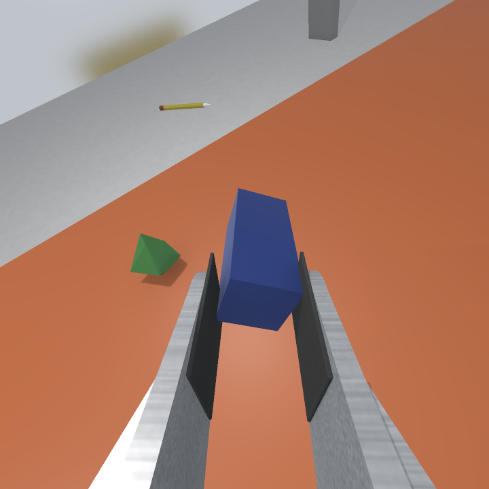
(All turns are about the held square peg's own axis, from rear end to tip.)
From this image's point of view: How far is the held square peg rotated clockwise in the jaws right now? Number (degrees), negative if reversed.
18
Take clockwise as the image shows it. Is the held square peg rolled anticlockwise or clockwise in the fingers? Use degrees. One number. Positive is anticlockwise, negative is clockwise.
-18
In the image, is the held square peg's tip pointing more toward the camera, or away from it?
Away
